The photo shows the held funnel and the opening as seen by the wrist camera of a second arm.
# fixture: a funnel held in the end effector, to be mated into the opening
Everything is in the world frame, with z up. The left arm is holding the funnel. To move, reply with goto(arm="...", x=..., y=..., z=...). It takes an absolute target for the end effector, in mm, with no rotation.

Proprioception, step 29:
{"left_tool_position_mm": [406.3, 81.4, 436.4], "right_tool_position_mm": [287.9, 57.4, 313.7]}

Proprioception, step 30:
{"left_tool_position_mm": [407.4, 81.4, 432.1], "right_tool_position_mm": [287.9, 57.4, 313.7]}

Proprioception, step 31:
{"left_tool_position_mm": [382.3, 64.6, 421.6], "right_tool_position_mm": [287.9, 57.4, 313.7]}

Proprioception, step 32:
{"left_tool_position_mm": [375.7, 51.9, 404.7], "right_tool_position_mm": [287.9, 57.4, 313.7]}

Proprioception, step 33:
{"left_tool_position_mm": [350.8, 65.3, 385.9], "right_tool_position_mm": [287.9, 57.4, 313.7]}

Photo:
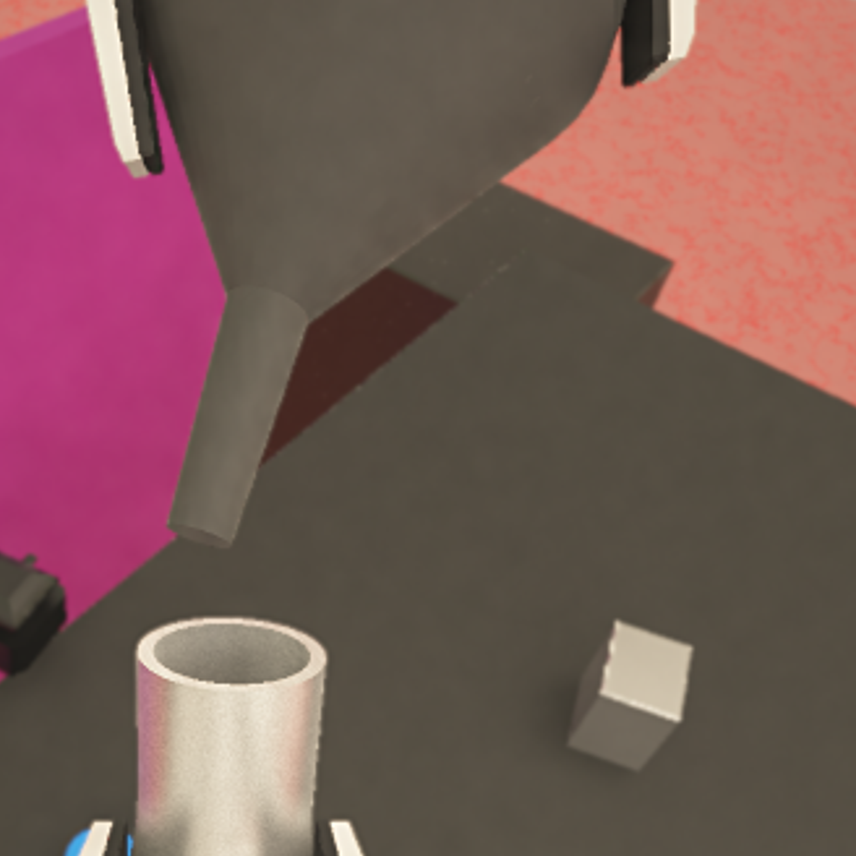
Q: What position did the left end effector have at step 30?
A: [407.4, 81.4, 432.1]
